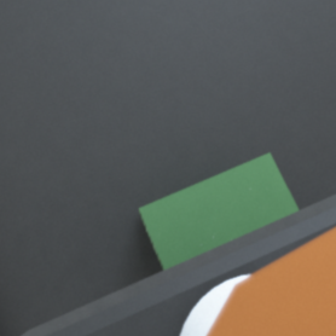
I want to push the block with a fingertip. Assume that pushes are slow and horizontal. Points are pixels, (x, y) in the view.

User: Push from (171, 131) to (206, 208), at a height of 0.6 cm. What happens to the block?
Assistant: It slides along with almost no turn.
